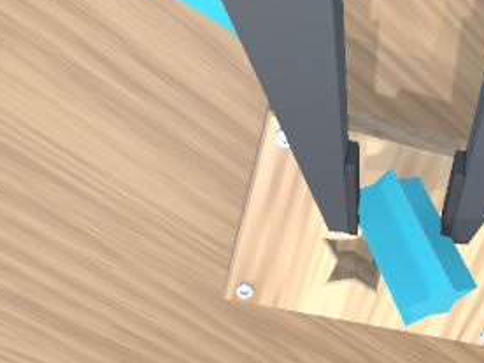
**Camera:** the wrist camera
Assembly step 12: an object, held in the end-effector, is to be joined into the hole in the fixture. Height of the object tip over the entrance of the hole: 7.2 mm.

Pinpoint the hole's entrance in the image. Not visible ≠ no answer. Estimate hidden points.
(363, 260)

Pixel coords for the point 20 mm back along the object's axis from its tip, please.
(413, 256)

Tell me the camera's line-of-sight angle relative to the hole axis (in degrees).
35.5

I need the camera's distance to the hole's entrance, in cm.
18.0 cm

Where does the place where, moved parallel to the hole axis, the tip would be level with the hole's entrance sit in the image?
(378, 179)

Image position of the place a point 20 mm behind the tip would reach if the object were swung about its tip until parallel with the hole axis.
(391, 233)

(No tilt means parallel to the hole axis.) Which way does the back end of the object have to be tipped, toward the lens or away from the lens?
Toward the lens

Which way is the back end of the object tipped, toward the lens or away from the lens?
Away from the lens

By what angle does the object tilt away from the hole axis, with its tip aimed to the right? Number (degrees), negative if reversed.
-12.5

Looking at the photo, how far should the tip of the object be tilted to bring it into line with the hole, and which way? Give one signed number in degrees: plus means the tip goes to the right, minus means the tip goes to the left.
12.5°

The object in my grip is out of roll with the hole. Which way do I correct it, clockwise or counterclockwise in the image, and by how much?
Clockwise, by 13.2°.

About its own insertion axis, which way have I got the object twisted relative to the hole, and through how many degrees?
Counterclockwise, through 13.2 degrees.

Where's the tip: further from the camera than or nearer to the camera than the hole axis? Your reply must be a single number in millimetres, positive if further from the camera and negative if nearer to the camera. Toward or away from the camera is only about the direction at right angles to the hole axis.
-25

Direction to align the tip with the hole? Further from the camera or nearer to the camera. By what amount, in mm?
25 mm further
